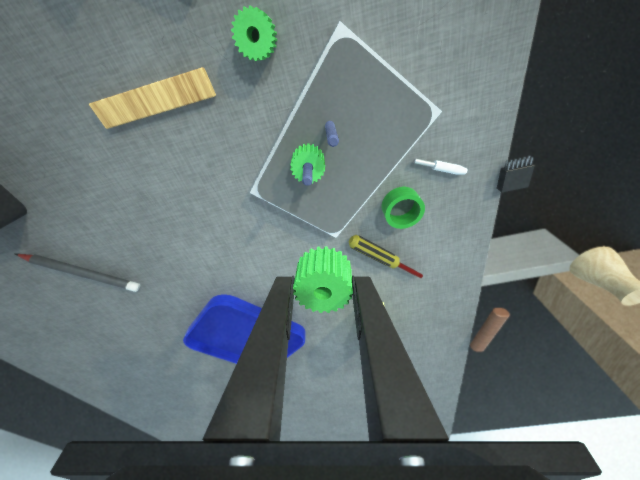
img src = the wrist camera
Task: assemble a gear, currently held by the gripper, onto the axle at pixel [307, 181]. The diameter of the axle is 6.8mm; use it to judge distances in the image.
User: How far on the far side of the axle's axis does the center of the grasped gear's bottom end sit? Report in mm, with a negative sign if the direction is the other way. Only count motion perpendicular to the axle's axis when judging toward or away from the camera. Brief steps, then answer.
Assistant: Leading end at (324, 267), axle at (307, 181)
Gap along the axis ≈ 65.7 mm
Pushed straight on, it lands at (320, 201)
Its miss has a component of 20.0 px away from the camera
Scale that way ≈ 1.39 px/mm
Offset = 20.0 / 1.39 = 14.4 mm
Answer: 14.4
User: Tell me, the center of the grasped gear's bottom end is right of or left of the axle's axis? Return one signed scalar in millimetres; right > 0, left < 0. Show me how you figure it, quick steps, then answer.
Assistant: Leading end at (324, 267), axle at (307, 181)
Gap along the axis ≈ 65.7 mm
Pushed straight on, it lands at (320, 201)
Its miss has a component of 13.1 px right
Scale that way ≈ 1.51 px/mm
Offset = 13.1 / 1.51 = 8.7 mm
Answer: 8.7
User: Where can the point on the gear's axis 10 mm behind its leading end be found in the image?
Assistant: (323, 283)
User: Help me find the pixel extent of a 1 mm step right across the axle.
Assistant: 1.6
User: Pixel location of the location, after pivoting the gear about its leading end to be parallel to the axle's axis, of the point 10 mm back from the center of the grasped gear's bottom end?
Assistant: (324, 283)
